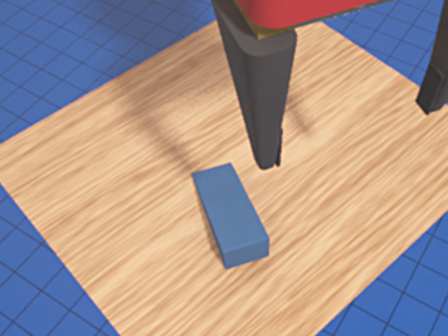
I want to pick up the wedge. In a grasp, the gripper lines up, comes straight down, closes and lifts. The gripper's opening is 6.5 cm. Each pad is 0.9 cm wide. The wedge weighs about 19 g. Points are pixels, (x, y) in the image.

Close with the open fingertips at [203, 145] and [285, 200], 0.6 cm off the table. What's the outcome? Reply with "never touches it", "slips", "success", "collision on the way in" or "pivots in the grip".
slips
